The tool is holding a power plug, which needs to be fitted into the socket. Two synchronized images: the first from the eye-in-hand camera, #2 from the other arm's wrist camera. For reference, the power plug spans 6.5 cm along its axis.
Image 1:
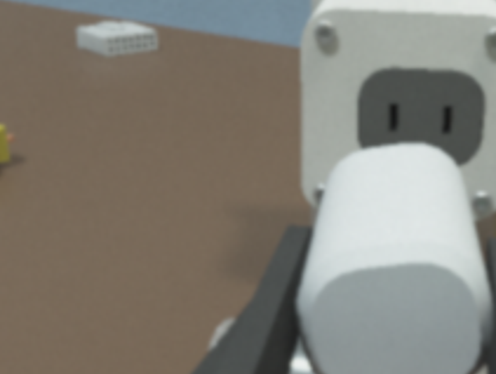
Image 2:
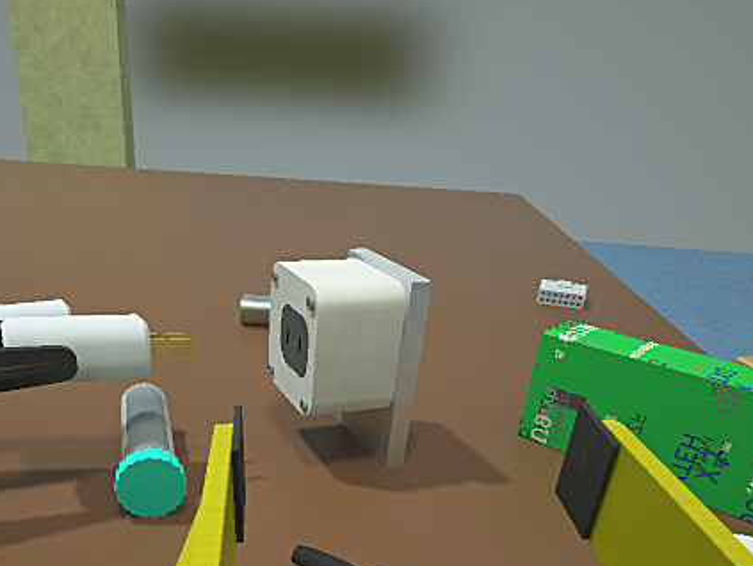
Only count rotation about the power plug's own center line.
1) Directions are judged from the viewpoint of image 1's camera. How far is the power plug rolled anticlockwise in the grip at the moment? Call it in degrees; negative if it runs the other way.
10
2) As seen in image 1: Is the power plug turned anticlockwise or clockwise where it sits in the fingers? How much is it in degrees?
10 degrees anticlockwise
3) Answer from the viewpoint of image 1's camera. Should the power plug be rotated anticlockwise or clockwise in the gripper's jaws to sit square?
clockwise
